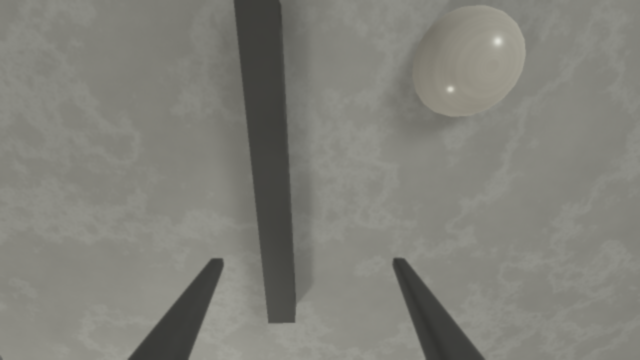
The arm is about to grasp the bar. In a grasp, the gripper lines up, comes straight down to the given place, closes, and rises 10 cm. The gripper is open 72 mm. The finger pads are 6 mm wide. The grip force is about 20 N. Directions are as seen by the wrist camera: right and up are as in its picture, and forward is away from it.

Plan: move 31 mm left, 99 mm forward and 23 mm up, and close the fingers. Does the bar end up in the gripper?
Yes.

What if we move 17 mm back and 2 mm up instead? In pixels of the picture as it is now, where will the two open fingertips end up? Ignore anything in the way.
(207, 271) and (404, 270)

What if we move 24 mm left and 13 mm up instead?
(166, 232) and (336, 232)

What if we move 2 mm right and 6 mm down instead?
(227, 277) and (396, 276)

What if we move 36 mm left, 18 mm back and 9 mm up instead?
(104, 251) and (306, 250)
